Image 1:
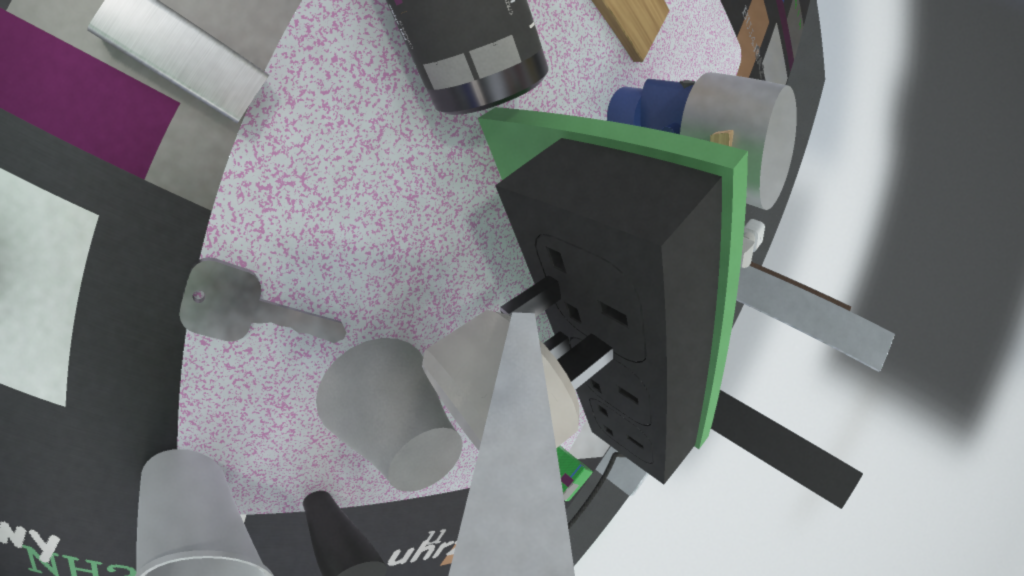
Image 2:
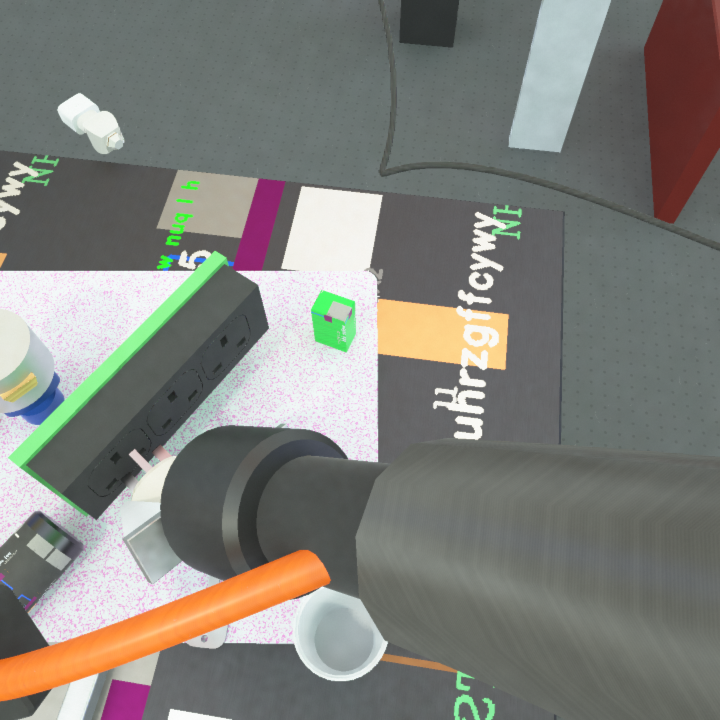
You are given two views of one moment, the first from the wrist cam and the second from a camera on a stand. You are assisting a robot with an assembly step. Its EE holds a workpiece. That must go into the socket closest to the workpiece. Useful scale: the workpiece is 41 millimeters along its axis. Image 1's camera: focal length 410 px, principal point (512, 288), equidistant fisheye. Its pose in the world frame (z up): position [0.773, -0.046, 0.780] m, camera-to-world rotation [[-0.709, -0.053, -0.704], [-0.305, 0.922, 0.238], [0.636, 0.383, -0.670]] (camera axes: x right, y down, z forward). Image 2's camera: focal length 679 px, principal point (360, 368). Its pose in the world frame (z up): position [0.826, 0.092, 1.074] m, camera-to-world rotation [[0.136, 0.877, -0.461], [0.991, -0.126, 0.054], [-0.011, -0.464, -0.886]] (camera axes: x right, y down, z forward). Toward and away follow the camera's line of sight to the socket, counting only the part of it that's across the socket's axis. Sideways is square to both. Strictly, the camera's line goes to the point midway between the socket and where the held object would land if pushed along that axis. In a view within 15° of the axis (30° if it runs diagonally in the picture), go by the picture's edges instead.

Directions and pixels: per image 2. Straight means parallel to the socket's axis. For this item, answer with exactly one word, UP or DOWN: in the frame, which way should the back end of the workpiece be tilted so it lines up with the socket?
UP
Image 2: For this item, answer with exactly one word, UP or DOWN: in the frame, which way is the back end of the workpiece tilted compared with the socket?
DOWN
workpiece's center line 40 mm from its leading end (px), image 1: (463, 418)
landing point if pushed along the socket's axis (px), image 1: (595, 319)
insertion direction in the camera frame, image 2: [-0.81, -0.51, 0.28]
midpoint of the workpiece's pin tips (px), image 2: (136, 457)
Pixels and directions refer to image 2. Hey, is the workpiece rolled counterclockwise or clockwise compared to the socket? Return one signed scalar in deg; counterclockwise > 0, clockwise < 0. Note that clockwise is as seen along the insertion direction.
1
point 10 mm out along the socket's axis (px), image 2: (134, 472)
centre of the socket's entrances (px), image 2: (120, 462)
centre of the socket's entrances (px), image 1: (591, 302)
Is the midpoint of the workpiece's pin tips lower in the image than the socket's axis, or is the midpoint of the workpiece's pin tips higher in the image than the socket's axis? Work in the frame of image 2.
higher
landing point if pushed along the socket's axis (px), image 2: (130, 452)
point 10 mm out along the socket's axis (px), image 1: (566, 327)
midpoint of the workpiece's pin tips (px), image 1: (584, 331)
